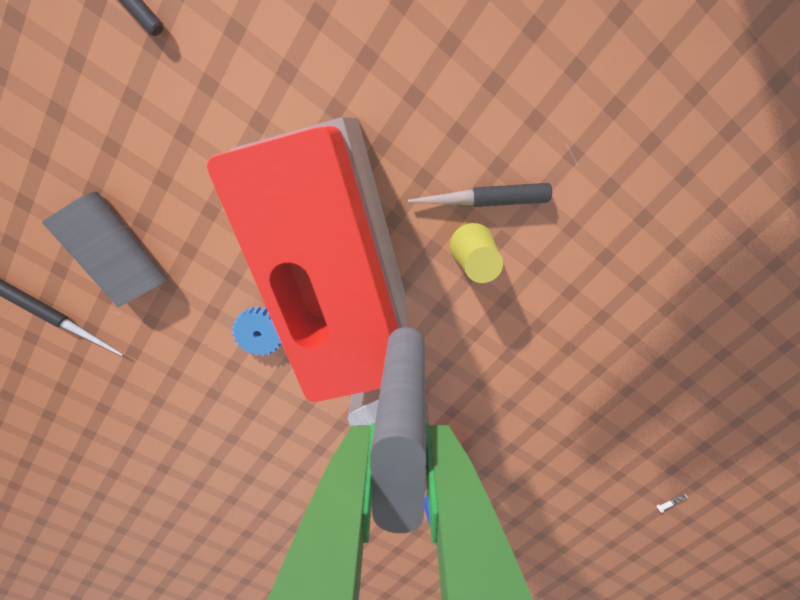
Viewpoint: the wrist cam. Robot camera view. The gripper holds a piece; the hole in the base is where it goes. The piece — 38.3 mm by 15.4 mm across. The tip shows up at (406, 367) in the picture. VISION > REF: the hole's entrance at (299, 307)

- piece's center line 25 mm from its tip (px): (403, 404)
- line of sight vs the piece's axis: 33°
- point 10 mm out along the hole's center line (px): (294, 318)
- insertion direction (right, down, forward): [0.00, -0.41, 0.91]
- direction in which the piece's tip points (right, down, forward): [0.05, -0.40, 0.91]
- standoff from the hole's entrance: 2.2 mm
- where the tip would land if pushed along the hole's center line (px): (406, 364)
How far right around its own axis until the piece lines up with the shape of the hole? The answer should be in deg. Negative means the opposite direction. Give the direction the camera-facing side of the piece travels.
-14
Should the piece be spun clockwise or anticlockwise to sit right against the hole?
anticlockwise
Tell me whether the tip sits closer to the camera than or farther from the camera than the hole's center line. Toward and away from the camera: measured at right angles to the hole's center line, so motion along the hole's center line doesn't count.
farther
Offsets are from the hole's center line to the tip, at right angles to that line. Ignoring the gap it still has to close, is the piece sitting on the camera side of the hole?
No
